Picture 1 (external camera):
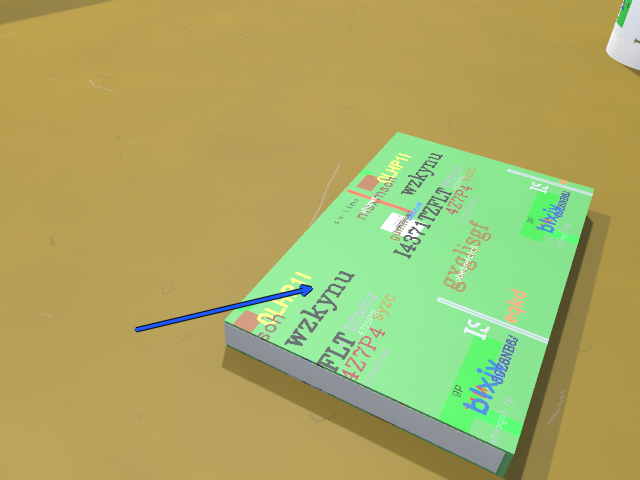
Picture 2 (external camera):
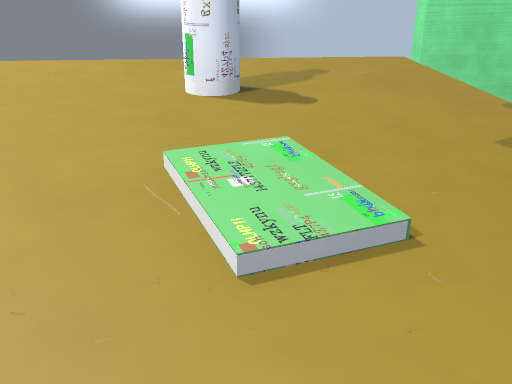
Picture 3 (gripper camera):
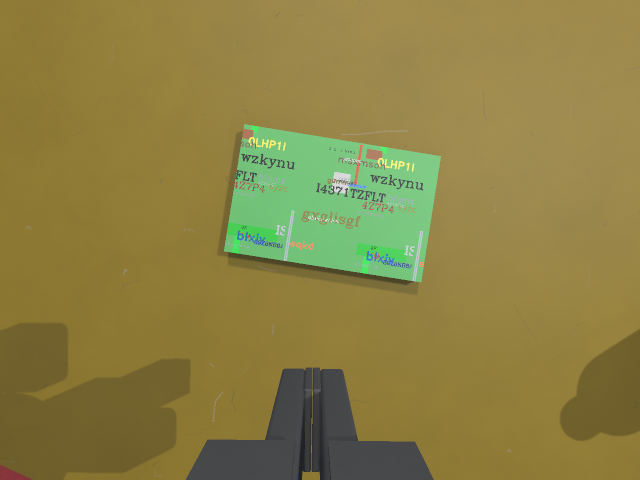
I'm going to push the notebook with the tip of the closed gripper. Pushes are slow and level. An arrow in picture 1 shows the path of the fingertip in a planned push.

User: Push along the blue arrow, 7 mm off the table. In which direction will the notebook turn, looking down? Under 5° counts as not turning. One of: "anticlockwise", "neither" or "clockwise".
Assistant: anticlockwise
